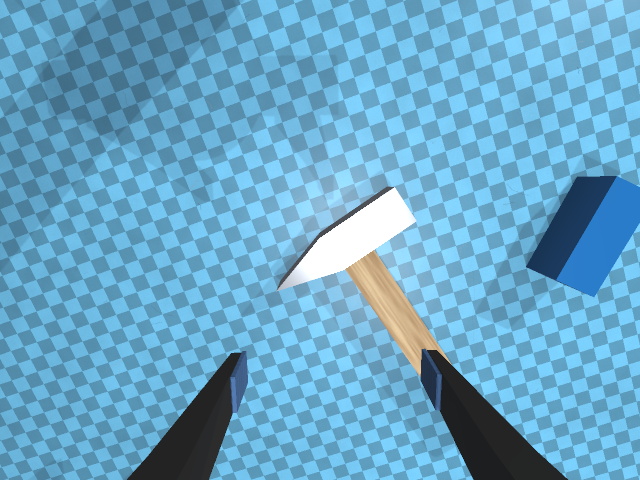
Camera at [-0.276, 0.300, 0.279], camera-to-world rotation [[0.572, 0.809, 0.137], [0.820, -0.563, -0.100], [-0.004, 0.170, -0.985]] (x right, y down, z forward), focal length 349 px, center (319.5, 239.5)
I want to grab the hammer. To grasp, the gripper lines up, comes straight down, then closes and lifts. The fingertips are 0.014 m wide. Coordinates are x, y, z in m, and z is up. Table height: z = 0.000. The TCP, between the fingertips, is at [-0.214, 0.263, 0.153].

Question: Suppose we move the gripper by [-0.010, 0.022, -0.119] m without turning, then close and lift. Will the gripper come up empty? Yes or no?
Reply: Yes

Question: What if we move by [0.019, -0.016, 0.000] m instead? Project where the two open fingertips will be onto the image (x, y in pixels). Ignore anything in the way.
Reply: [244, 423] and [412, 421]

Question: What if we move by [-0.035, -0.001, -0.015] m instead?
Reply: [203, 285] and [364, 283]

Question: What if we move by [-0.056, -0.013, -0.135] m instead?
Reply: [226, 225] and [316, 223]

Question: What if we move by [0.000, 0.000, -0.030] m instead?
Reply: [261, 332] and [403, 331]

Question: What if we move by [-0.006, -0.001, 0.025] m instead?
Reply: [216, 394] and [430, 392]

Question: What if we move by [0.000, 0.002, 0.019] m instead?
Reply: [240, 393] and [441, 390]

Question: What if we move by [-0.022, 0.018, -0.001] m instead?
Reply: [251, 297] and [429, 294]
